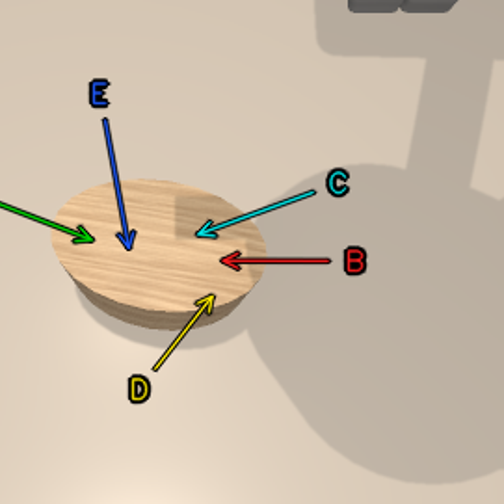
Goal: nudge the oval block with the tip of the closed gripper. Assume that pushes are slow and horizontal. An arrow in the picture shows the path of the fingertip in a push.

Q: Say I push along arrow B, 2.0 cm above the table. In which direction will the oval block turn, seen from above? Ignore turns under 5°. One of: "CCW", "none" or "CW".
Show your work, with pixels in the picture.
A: The push goes from (328, 261) to (223, 260).
In the picture, it goes mostly left.
The center of mass is at (158, 262).
The push's line passes through the center of mass.
Pushing left, through the center of mass, slides it with almost no turn.
Answer: none
